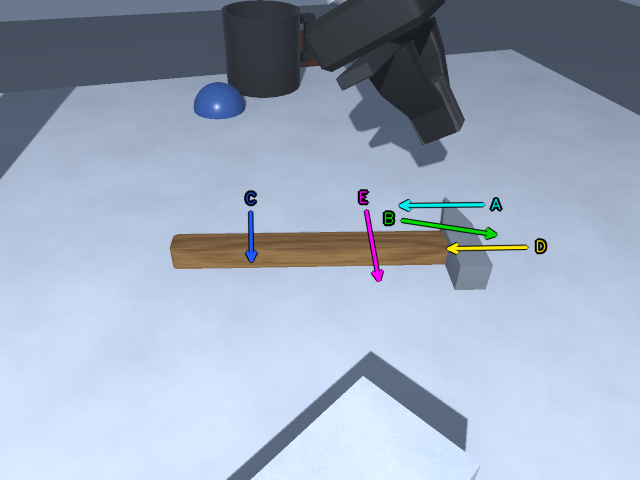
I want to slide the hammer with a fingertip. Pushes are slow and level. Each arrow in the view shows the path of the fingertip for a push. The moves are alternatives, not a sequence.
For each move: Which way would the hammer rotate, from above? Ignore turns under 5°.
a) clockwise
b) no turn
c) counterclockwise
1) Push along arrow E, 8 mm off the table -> c
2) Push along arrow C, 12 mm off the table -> c
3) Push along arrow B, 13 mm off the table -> a
